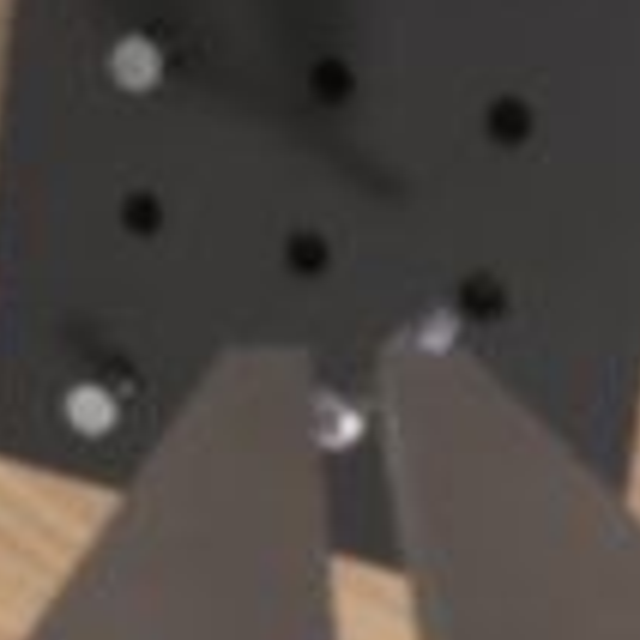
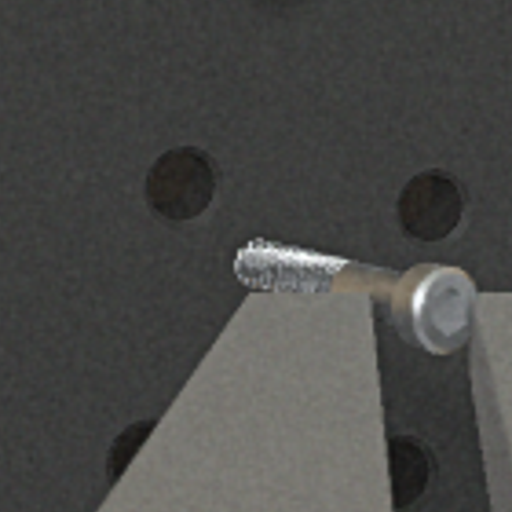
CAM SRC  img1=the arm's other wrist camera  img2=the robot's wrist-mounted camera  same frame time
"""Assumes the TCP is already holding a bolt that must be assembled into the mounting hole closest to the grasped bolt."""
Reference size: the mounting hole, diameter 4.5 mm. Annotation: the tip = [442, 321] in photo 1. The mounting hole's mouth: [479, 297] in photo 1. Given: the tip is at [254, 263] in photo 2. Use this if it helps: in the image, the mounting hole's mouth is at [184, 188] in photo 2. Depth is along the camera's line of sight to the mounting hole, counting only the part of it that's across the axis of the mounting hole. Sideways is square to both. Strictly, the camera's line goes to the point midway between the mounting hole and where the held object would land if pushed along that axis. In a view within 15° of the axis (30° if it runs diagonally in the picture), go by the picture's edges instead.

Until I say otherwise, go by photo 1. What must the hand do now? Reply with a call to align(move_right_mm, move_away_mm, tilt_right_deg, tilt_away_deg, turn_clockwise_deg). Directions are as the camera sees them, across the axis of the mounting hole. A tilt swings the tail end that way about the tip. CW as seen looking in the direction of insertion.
align(2.1, 1.4, 13, -11, 0)
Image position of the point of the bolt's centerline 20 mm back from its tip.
[329, 417]
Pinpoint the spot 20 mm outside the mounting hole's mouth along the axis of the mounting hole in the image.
[442, 378]
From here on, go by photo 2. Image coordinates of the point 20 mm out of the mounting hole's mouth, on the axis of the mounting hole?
[265, 256]
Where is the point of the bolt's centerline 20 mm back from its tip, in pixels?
[444, 310]
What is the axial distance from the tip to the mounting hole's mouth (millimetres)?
13 mm
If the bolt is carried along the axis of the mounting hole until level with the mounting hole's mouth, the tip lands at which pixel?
[204, 219]
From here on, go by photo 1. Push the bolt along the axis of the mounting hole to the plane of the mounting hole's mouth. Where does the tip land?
[466, 274]
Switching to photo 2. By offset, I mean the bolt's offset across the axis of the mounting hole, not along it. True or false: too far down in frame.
True
